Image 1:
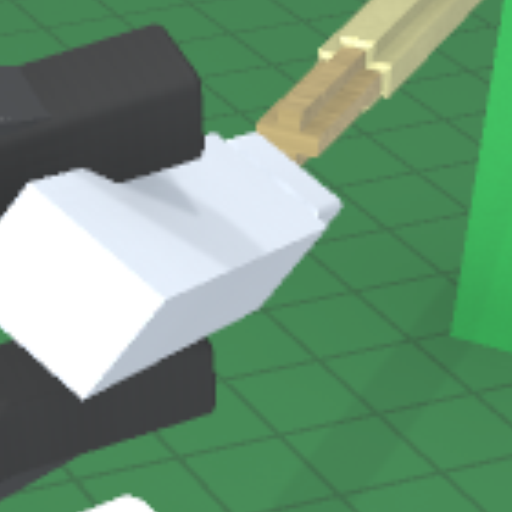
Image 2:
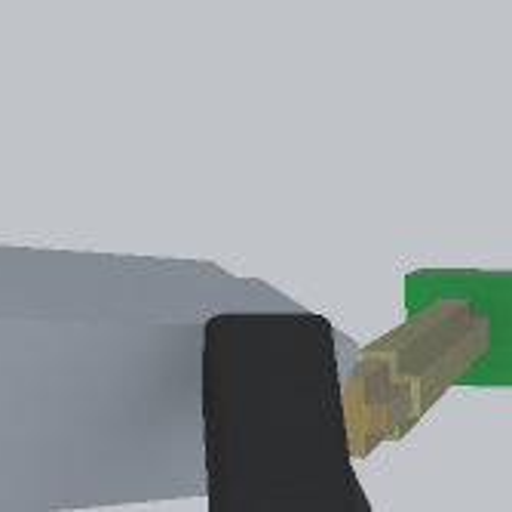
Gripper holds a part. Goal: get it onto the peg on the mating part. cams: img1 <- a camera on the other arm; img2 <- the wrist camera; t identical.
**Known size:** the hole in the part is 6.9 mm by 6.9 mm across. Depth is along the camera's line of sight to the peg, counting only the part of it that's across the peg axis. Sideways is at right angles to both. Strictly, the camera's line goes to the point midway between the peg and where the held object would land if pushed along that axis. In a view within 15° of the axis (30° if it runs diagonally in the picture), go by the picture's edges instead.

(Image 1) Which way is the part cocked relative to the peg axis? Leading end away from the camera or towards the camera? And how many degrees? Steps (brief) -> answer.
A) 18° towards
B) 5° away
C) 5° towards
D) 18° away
Leading end at (262, 210)
50 mm back along its center line: (77, 282)
If it were straight, that would be at (9, 472)
The difference has a component of 159.4 px towards the camera
At about 10.29 px/mm, that's 159.4 / 10.29 = 15.5 mm
Its tail end leans asin(15.5 / 50) = 18° that way, so its leading end points away from the camera
So: D

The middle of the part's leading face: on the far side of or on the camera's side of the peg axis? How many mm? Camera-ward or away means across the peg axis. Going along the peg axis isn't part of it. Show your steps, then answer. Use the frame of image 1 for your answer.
Leading end at (262, 210), peg at (286, 140)
Gap along the axis ≈ 19.7 mm
Pushed straight on, it lands at (340, 129)
Its miss has a component of 44.2 px towards the camera
Scale that way ≈ 8.97 px/mm
Offset = 44.2 / 8.97 = 4.9 mm
So: Camera's side, 4.9 mm

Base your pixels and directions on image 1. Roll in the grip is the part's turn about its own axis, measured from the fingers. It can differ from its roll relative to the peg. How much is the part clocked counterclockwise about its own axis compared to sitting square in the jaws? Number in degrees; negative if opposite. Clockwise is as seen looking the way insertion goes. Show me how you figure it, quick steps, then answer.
Across its leading end, its midline runs from (217, 173) to (308, 248)
Square in the fingers, that would run from (206, 200) to (320, 221)
So it's rolled about 30° clockwise
So: -30

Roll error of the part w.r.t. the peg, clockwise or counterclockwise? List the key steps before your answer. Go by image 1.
Across its leading end, its midline runs from (217, 173) to (308, 248)
Matched to the peg, that would run from (206, 198) to (320, 223)
So it's rolled about 27° clockwise
So: Clockwise
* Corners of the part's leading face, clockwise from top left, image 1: (254, 128), (345, 203), (270, 292), (182, 217)
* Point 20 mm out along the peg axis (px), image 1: (205, 221)
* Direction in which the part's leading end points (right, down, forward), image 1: [0.49, -0.15, 0.86]
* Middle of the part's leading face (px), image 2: (281, 373)
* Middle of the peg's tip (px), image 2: (350, 417)
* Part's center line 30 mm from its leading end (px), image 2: (56, 376)
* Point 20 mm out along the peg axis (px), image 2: (313, 448)
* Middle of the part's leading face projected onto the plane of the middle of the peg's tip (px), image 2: (321, 351)
